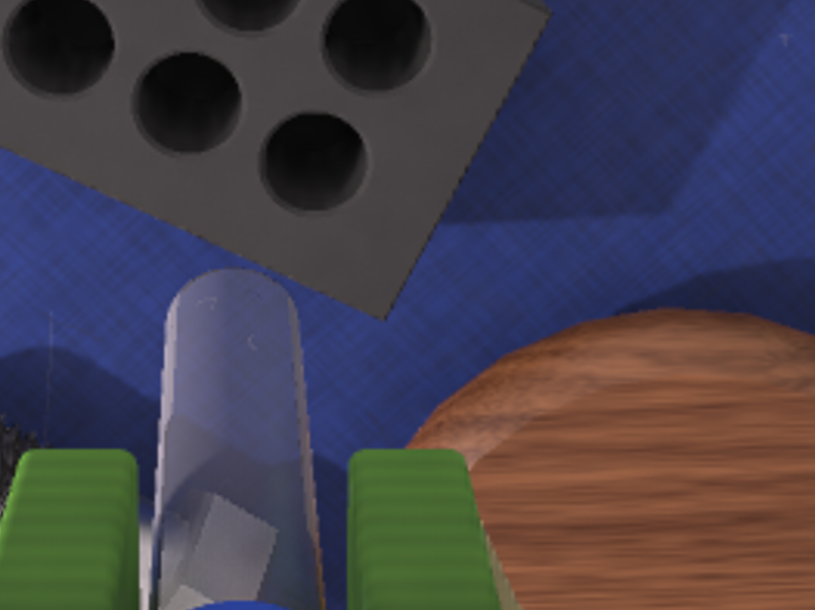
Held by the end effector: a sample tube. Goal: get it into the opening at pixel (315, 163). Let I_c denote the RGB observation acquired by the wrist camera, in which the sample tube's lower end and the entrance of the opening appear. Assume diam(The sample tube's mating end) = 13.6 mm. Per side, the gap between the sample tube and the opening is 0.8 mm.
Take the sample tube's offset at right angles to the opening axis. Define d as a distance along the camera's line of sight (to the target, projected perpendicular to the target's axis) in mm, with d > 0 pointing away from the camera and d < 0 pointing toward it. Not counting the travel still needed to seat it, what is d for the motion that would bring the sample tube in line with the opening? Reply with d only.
4.9

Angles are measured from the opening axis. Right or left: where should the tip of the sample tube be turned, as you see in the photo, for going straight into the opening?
right

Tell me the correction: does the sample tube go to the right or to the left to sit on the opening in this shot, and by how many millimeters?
To the right, 10.4 millimeters

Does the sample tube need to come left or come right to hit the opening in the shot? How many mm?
Right, 10.4 mm

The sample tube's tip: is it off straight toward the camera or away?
Toward, by 6°.

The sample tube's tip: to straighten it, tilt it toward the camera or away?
Away, by 6°.
